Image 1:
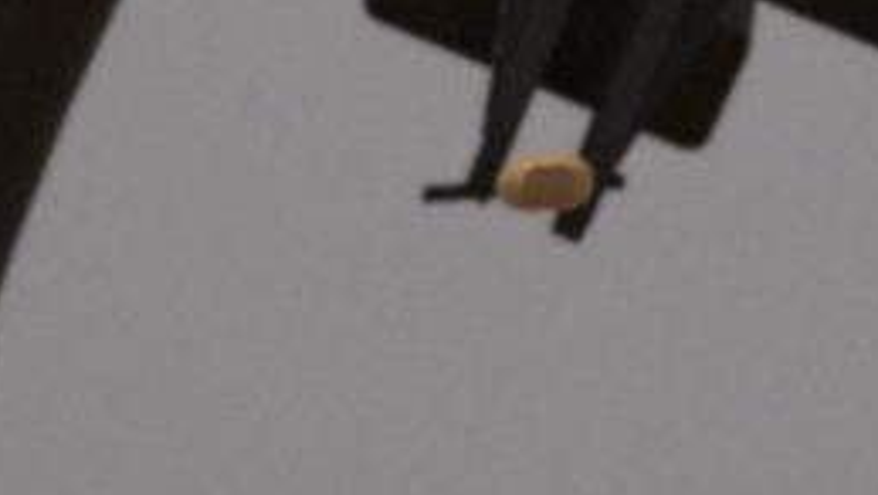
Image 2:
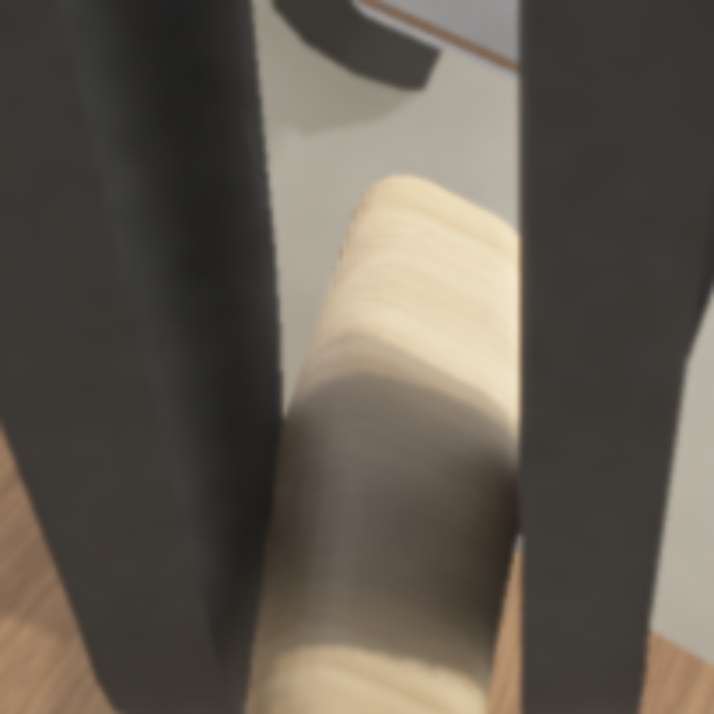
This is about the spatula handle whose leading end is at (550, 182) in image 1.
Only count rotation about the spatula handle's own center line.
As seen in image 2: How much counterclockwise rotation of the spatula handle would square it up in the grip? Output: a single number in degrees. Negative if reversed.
26

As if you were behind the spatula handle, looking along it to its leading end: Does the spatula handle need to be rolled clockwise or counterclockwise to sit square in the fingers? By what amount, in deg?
26° counterclockwise

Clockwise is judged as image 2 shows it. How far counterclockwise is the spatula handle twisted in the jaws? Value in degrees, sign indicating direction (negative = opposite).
-26
